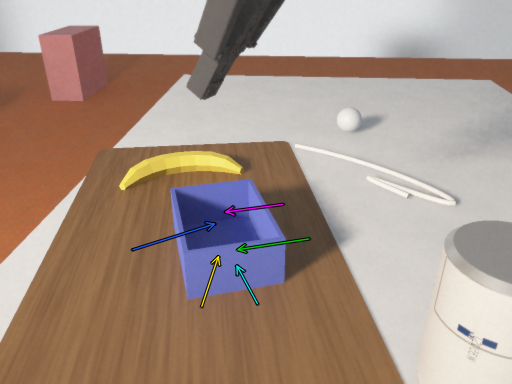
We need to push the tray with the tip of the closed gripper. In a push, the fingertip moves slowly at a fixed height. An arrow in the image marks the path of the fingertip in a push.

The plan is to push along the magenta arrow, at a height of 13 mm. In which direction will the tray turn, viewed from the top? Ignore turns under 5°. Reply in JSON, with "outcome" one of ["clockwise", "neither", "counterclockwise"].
{"outcome": "counterclockwise"}
